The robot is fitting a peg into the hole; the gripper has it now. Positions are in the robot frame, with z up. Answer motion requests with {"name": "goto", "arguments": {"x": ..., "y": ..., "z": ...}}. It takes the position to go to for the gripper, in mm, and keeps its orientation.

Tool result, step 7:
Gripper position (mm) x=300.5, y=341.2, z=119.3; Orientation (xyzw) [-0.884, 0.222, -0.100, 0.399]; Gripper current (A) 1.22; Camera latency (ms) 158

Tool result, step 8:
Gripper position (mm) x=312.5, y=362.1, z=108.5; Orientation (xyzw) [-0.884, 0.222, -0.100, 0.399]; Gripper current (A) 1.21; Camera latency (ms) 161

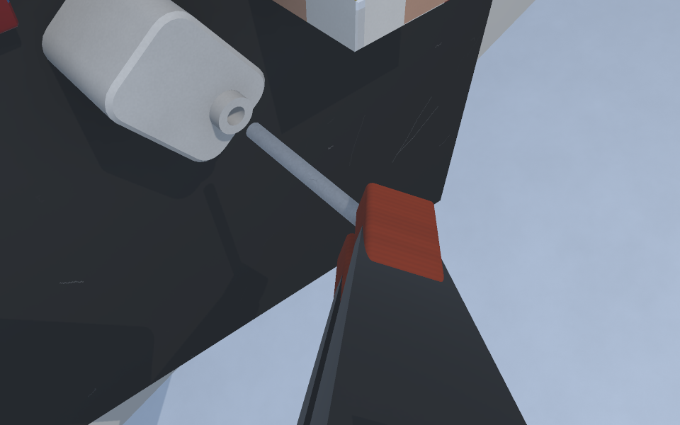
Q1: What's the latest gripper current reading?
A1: 1.21 A
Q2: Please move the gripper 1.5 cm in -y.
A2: {"name": "goto", "arguments": {"x": 312.5, "y": 347.1, "z": 108.5}}
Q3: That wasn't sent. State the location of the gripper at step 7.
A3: x=300.5, y=341.2, z=119.3
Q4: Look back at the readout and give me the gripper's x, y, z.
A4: x=312.5, y=362.1, z=108.5
